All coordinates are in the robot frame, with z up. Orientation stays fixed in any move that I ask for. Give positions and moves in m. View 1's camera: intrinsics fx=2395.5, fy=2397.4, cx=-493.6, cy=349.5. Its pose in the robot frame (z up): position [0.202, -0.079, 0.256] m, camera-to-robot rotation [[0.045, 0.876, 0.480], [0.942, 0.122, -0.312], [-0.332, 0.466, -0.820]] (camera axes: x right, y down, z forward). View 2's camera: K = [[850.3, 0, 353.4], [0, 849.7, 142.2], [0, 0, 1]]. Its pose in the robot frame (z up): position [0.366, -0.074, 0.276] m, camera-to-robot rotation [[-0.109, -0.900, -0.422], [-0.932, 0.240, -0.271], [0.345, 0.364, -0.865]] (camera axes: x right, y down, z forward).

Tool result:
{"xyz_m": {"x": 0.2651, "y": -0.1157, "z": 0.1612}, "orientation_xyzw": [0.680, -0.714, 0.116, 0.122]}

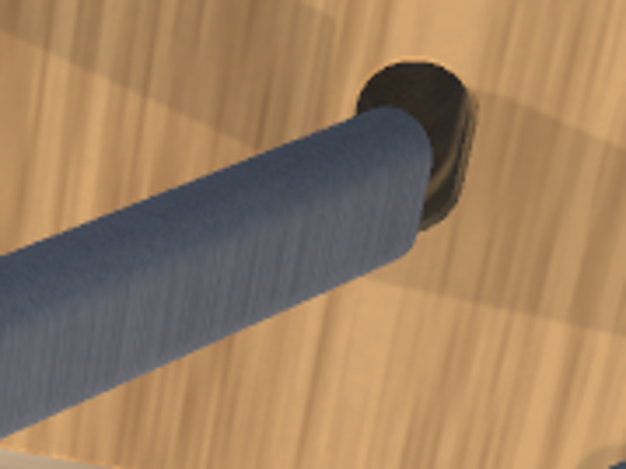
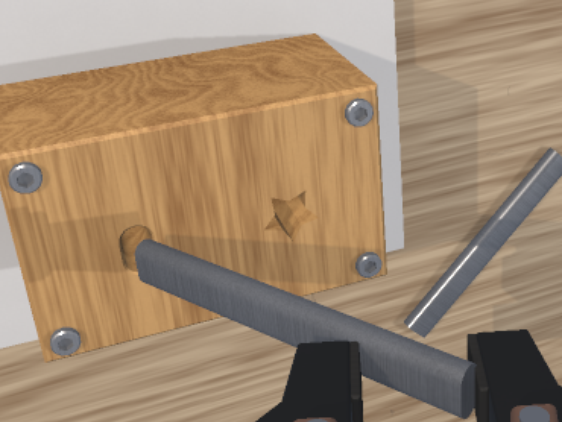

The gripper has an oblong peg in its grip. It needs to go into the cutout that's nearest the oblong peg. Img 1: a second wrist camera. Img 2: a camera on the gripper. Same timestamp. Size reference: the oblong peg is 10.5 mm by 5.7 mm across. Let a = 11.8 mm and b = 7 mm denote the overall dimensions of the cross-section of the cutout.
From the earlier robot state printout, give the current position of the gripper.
{"x": 0.2651, "y": -0.1157, "z": 0.1612}
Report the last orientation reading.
[0.680, -0.714, 0.116, 0.122]
